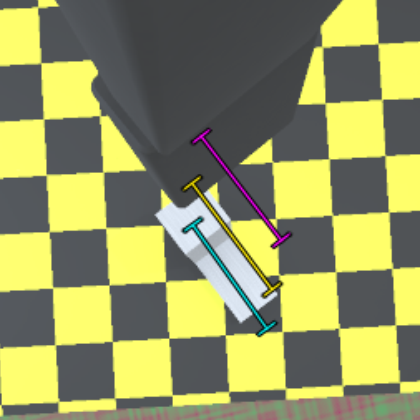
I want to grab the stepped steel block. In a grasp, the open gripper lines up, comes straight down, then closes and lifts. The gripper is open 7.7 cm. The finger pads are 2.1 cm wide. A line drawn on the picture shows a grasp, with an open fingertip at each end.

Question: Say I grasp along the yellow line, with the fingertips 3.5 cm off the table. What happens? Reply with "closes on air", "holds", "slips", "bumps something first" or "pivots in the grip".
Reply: holds
